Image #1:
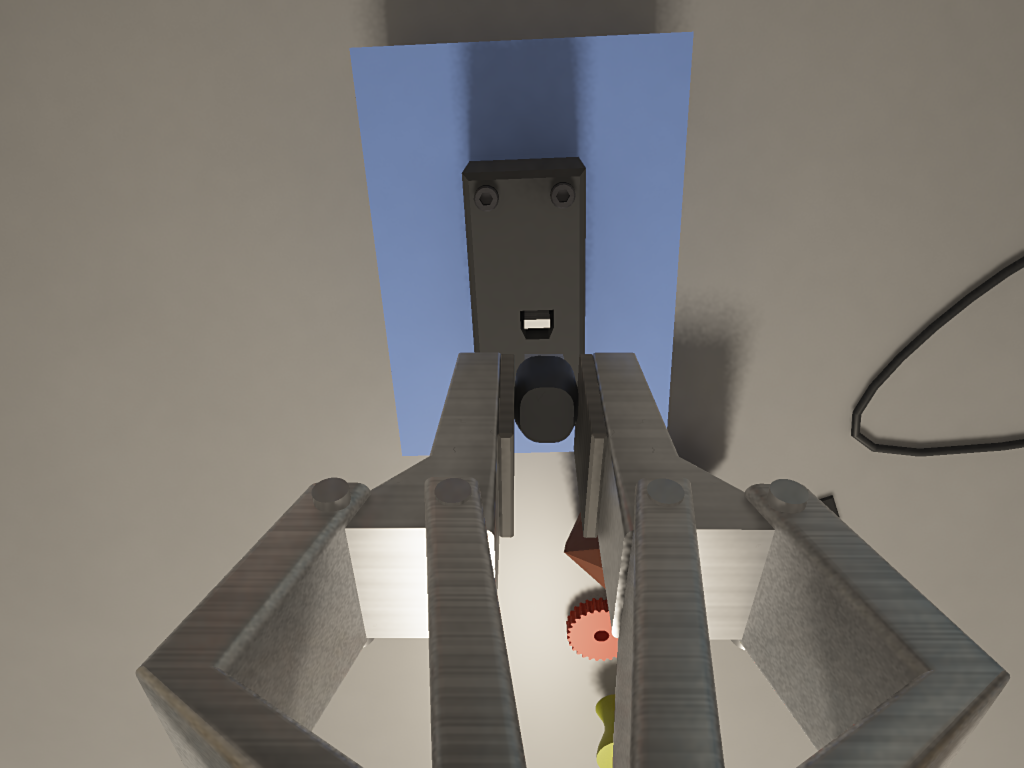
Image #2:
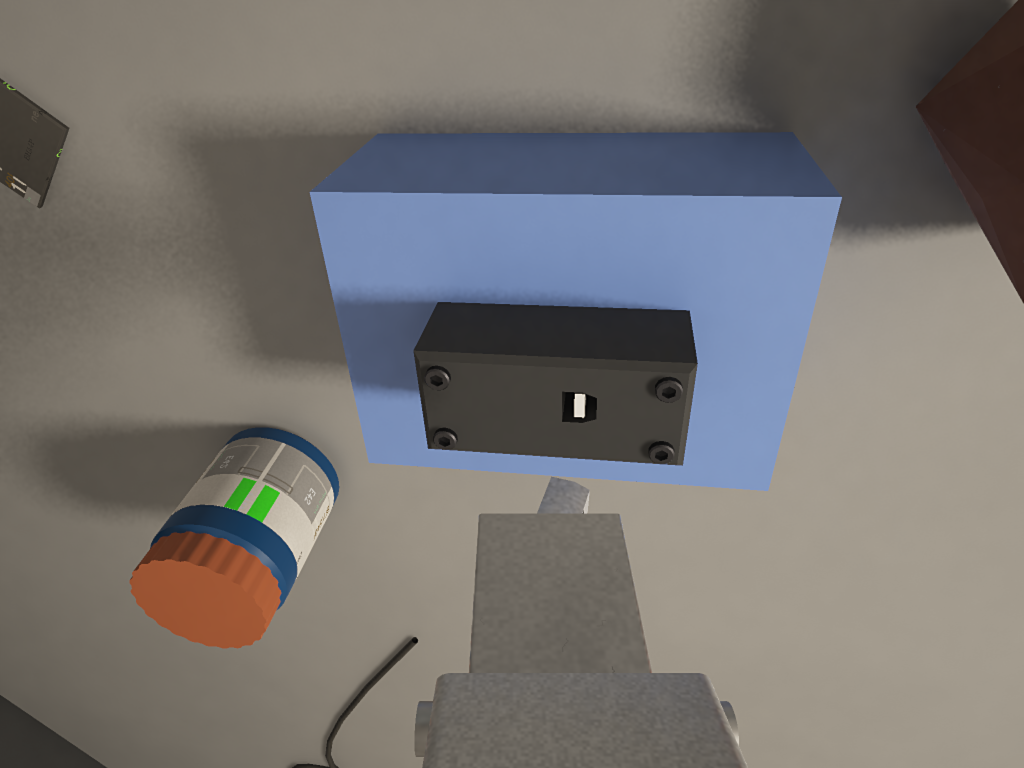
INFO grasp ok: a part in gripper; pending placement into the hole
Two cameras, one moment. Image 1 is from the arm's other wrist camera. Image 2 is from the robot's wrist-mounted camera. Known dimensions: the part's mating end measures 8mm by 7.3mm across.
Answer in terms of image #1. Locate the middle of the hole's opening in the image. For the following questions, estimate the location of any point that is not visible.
(537, 324)
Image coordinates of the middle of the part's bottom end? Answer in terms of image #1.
(543, 370)
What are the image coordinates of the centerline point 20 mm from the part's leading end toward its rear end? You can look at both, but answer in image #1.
(545, 397)
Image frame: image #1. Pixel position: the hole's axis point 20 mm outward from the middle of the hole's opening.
(538, 355)
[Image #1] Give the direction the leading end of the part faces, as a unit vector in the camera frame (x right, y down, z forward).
[0.03, -0.27, 0.96]
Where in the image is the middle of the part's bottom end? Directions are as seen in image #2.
(569, 495)
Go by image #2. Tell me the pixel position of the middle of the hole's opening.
(579, 407)
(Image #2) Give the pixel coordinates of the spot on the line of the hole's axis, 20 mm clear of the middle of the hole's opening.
(572, 468)
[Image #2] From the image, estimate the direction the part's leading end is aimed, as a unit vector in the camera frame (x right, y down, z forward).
[0.31, -0.56, 0.77]
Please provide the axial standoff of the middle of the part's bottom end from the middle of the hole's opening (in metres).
0.0283
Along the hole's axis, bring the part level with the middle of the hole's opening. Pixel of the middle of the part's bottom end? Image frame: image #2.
(579, 404)
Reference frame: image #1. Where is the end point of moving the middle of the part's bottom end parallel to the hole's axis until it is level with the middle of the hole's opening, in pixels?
(540, 324)
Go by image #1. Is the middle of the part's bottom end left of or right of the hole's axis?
right
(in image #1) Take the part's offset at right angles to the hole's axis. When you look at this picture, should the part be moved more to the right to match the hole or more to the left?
left
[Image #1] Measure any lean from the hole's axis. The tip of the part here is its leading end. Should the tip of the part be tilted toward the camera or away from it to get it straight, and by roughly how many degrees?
Toward the camera, 10°
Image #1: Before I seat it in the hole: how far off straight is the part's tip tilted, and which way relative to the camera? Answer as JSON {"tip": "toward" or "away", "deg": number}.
{"tip": "away", "deg": 10}
